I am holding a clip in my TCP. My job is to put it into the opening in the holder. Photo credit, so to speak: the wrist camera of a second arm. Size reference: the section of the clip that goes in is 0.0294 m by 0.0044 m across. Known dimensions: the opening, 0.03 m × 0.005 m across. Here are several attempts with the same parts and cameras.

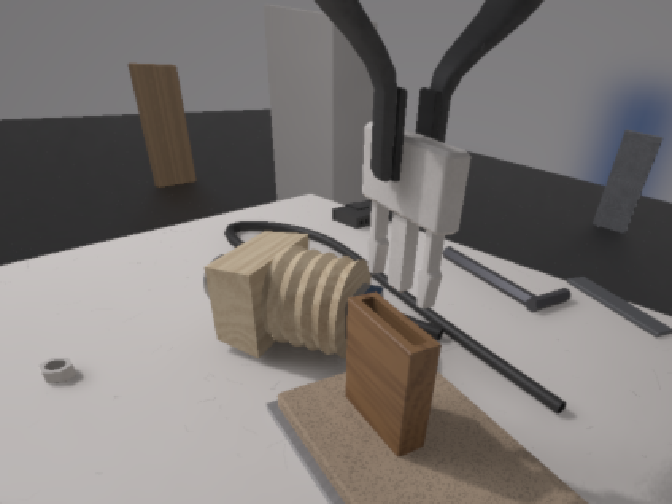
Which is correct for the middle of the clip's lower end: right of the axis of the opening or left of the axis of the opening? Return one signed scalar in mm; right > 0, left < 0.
1.3
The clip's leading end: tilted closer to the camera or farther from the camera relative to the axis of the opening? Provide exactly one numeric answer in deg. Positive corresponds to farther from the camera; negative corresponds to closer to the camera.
0.0
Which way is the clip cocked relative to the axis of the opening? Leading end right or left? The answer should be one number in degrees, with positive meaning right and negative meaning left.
0.0
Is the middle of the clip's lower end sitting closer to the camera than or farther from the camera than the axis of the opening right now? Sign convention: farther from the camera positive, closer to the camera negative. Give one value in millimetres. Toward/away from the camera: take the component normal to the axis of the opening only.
-1.6
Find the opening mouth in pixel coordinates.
[392, 319]

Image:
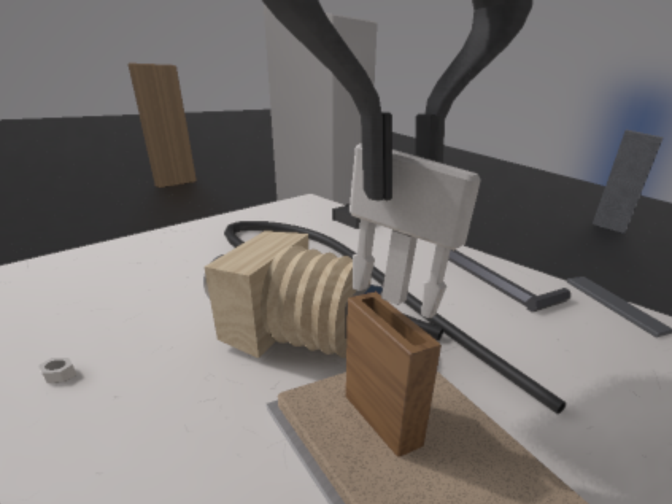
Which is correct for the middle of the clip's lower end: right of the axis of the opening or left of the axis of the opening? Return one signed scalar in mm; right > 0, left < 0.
-0.1
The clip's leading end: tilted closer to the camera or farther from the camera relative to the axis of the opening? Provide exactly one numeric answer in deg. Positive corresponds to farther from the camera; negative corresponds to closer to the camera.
-3.7
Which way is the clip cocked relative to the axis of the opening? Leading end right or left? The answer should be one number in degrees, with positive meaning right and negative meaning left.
-3.9
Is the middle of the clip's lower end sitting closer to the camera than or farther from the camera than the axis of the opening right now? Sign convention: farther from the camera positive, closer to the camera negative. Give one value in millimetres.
0.1
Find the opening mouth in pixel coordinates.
[392, 319]

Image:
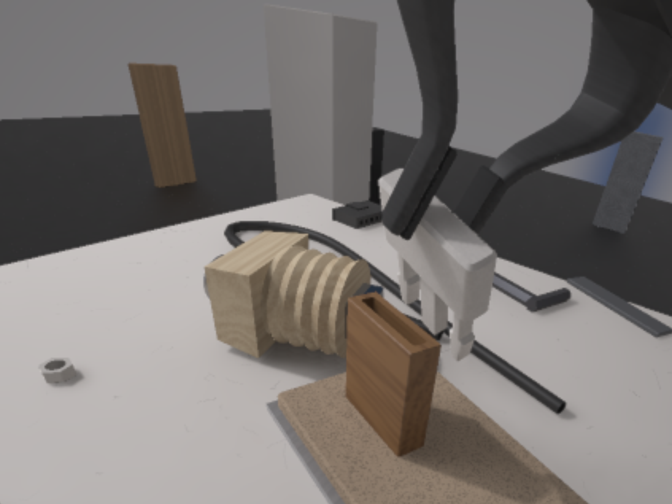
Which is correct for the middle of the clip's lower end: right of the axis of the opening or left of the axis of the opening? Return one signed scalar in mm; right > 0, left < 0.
12.4
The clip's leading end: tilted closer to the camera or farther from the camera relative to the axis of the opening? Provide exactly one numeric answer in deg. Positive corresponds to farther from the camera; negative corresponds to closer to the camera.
24.3
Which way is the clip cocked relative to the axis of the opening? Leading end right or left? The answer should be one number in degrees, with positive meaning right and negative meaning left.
6.7
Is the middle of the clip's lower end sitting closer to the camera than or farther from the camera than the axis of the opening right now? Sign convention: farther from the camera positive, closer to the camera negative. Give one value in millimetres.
-10.7
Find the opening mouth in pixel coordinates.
[392, 319]

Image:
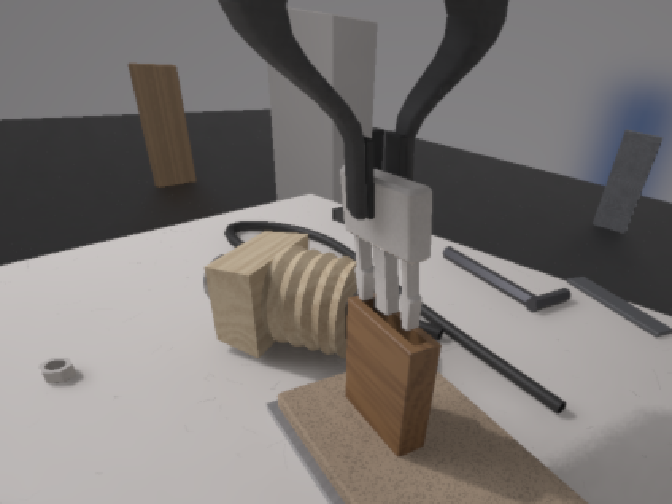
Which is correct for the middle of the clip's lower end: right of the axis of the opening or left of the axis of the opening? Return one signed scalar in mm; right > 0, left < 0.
-1.7
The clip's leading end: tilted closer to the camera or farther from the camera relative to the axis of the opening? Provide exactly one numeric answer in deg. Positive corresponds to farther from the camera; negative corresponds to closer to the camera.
-0.7
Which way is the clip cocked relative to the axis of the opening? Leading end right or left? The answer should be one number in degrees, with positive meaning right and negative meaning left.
6.2
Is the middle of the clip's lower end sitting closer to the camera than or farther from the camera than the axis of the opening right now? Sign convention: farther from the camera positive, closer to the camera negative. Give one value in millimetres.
2.7
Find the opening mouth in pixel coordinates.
[392, 319]

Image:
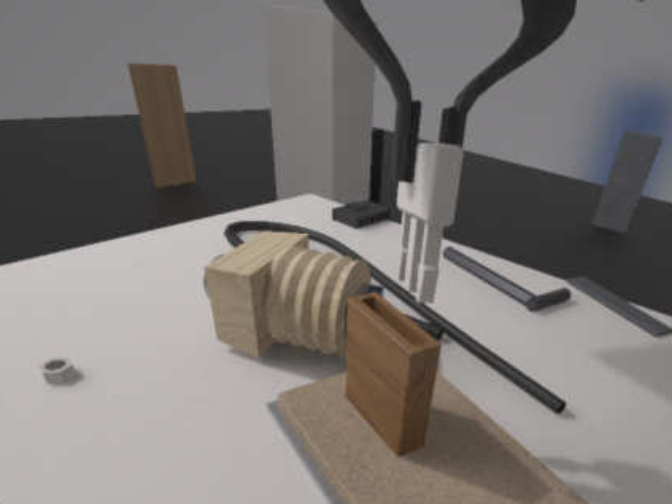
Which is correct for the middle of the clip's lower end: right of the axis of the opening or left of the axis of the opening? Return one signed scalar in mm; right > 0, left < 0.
5.4
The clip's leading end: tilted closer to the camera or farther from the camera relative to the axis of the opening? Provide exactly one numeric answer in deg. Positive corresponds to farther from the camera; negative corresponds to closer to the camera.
-11.8
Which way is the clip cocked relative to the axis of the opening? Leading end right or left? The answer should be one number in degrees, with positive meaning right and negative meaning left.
0.0
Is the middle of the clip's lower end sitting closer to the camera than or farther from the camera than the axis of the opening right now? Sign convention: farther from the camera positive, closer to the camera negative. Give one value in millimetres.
3.4
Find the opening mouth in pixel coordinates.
[392, 319]

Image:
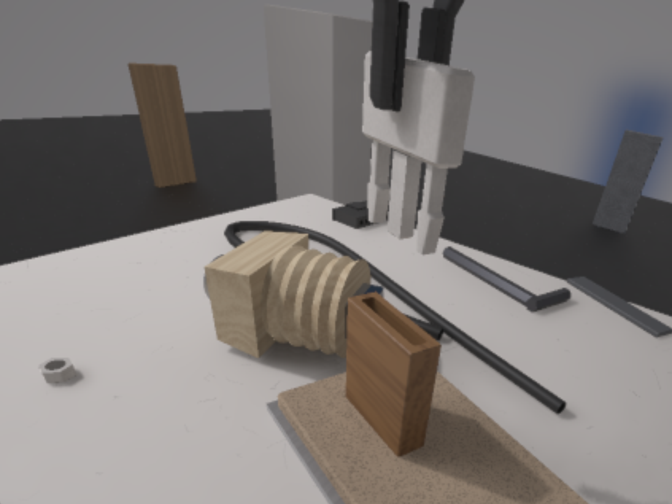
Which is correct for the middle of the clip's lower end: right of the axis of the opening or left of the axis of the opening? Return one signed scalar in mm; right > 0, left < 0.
0.0
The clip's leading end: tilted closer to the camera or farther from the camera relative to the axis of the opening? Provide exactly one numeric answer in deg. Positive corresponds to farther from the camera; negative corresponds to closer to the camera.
0.0
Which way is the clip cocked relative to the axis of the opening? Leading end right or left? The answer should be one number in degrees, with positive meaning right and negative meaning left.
0.0
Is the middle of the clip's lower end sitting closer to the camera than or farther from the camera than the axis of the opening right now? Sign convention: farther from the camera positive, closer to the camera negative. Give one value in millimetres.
0.0
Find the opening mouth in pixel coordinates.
[392, 319]

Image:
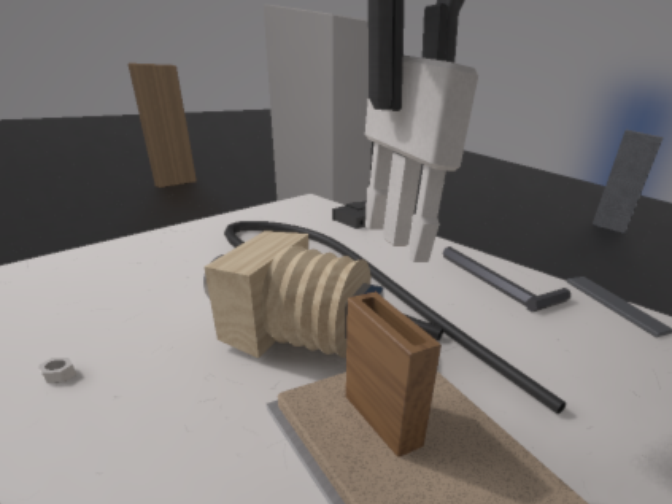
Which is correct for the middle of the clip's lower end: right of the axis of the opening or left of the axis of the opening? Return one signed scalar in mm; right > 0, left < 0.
-1.1
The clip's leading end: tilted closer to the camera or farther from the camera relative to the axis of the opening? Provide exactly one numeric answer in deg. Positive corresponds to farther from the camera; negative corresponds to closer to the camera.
-3.5
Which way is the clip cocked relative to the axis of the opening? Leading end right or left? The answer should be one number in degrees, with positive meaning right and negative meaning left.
-3.1
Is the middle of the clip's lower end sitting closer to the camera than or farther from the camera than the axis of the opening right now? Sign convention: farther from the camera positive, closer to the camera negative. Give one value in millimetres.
-7.4
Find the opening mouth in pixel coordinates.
[392, 319]

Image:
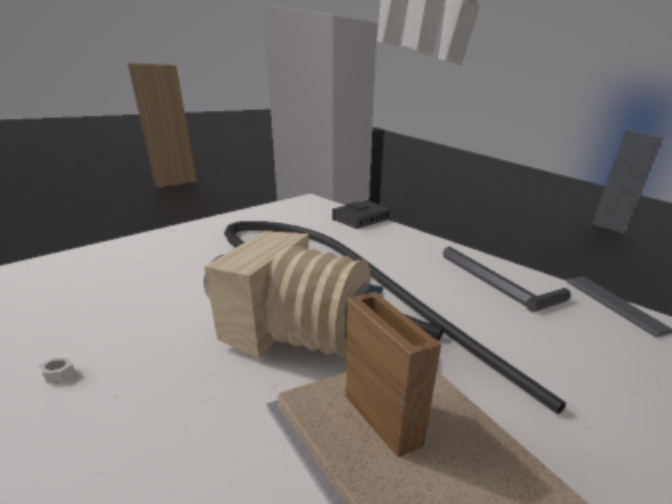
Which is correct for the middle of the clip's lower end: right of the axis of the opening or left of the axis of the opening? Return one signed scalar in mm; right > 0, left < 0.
0.0
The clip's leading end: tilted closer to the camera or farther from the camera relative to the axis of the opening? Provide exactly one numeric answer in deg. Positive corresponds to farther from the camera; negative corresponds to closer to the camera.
-1.2
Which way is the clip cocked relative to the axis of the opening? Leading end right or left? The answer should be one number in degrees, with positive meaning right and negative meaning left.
-6.0
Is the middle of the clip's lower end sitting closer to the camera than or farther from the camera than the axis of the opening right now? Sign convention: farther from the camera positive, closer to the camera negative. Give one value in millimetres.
0.1
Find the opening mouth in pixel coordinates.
[392, 319]
